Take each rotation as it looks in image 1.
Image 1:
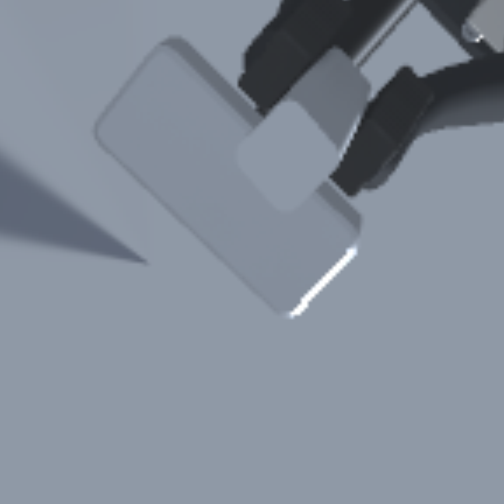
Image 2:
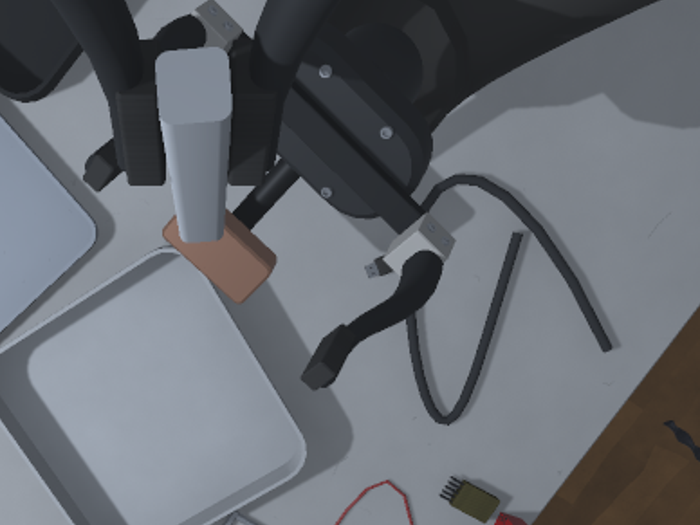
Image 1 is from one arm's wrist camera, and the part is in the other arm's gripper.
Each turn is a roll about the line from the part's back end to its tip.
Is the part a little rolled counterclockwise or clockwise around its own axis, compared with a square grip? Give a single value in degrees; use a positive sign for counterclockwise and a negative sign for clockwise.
-4
